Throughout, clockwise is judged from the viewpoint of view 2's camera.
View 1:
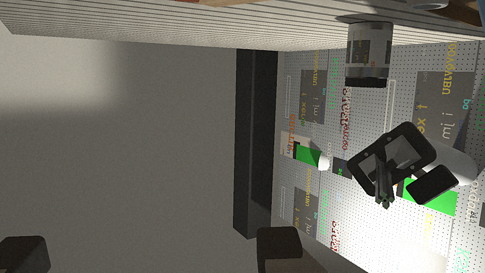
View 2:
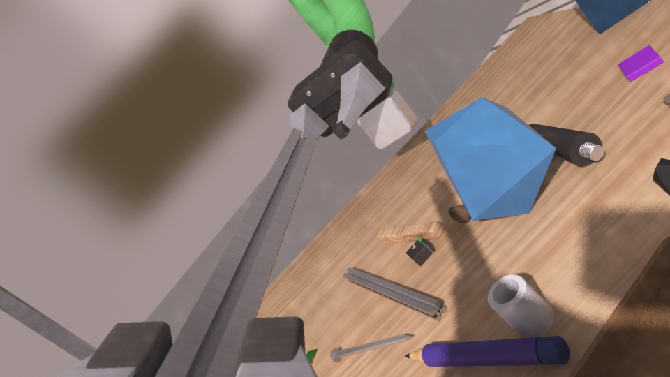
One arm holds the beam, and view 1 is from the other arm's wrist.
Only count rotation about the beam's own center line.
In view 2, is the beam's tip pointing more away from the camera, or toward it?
Away
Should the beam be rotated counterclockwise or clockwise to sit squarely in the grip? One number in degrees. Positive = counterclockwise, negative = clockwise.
19
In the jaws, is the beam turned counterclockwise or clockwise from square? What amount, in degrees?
Clockwise, 19°
